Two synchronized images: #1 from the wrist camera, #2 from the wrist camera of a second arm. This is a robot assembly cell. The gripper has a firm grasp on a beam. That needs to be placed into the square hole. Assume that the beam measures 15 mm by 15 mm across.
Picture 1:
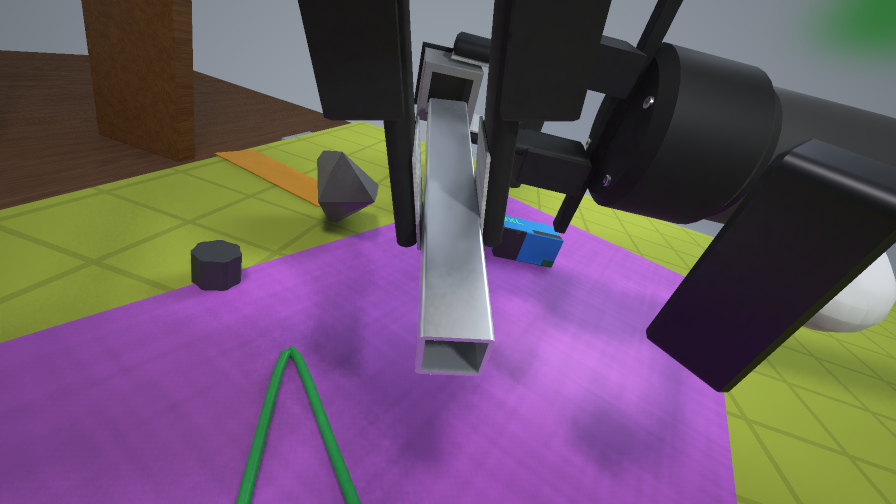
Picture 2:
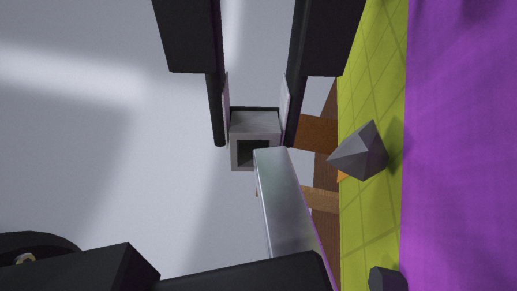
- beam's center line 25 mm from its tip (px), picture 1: (446, 150)
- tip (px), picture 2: (269, 160)
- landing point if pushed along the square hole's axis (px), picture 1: (445, 113)
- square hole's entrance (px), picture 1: (448, 97)
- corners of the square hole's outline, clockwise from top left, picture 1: (432, 71), (473, 80), (463, 120), (425, 113)
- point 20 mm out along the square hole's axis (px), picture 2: (255, 185)
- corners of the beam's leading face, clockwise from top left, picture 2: (252, 149), (286, 145), (285, 170), (254, 174)

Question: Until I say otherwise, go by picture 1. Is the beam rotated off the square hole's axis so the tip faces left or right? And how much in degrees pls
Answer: 2 deg right

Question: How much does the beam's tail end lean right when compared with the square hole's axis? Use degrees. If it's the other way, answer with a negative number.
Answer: -2
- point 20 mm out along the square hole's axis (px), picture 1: (450, 115)

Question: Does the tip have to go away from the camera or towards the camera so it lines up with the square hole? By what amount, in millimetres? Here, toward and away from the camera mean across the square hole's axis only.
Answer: 6.6 mm towards
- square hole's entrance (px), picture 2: (254, 154)
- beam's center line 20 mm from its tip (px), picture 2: (278, 194)
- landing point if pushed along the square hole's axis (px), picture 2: (269, 154)
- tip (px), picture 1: (446, 118)

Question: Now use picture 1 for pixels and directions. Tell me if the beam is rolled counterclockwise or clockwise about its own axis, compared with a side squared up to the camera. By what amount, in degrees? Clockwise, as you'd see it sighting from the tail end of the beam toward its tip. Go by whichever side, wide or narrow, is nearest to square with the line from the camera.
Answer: 8 deg clockwise

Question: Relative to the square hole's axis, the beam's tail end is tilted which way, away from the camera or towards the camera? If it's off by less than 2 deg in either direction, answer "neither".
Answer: away

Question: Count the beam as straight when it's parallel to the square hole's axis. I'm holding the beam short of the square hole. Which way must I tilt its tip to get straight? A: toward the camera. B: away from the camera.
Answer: B

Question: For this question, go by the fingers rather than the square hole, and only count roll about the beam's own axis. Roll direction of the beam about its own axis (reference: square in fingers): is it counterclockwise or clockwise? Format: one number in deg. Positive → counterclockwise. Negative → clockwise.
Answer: -6

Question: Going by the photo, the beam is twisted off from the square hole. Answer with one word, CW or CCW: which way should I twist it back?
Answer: CW

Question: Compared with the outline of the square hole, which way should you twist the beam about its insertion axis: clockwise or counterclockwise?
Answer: Twist it clockwise.

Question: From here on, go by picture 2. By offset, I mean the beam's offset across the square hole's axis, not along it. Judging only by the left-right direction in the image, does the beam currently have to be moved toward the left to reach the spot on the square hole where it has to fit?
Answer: Yes

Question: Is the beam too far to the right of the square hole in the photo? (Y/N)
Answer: Y

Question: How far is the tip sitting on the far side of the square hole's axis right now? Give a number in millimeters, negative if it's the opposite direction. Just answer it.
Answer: 0.5
